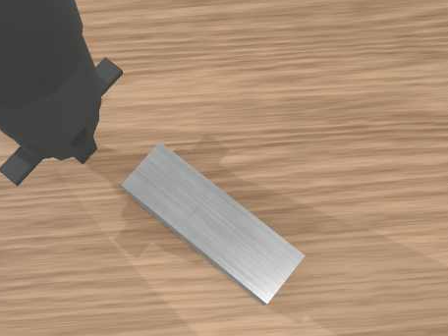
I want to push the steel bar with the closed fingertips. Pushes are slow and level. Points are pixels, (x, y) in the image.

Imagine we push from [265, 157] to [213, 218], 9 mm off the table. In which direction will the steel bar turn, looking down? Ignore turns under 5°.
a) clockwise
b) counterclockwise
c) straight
c
